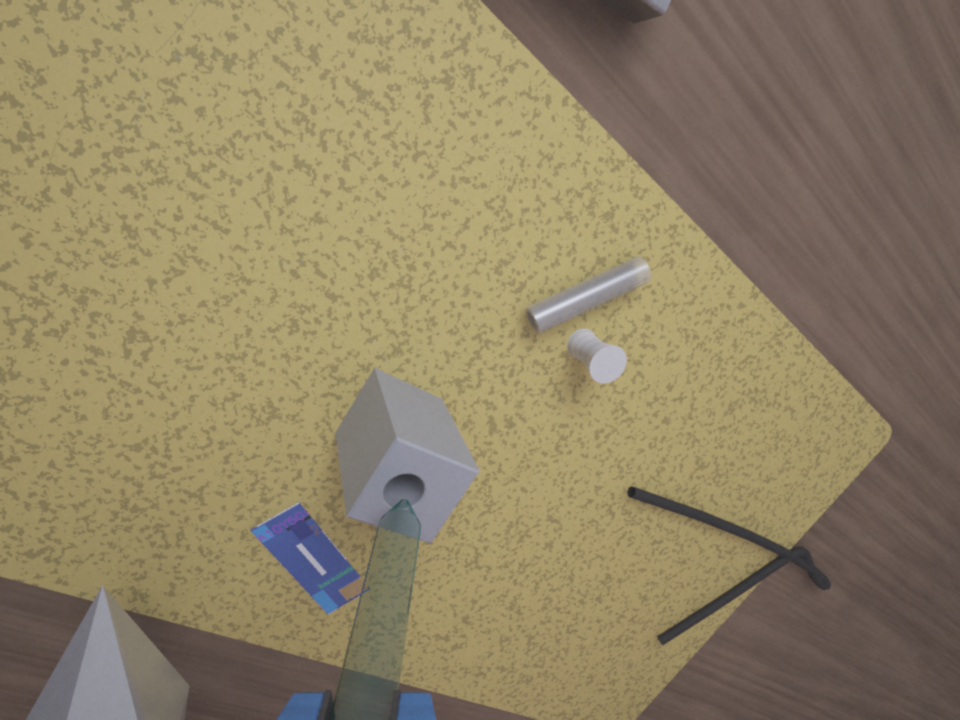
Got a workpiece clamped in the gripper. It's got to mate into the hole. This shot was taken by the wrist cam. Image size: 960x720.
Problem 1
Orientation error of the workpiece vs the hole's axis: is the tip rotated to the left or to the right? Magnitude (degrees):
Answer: Right, 17 degrees
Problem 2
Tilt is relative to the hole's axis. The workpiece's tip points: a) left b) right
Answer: b
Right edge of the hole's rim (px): (424, 485)
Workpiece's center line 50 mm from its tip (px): (378, 635)
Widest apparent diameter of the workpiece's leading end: 10 px
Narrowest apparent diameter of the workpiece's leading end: 8 px
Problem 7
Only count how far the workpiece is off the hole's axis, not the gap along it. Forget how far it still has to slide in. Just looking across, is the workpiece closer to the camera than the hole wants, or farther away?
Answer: farther away
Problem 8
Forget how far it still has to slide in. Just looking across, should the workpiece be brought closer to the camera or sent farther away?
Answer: closer
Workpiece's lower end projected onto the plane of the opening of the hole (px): (402, 496)
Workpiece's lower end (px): (404, 503)
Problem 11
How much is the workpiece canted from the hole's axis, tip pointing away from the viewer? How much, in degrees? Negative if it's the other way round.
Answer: 3
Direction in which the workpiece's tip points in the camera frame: [0.00, -0.40, 0.92]
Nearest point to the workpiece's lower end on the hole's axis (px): (406, 498)
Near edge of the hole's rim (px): (399, 475)
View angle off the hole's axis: 37 degrees
